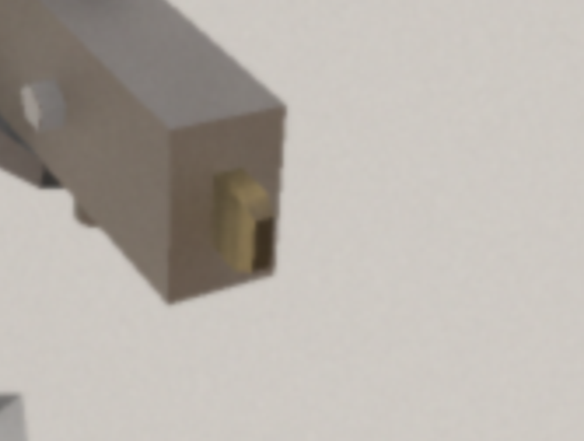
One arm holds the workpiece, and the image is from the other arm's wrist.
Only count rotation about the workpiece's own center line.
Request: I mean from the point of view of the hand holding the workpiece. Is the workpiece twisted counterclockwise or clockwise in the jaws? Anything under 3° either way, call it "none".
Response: Clockwise
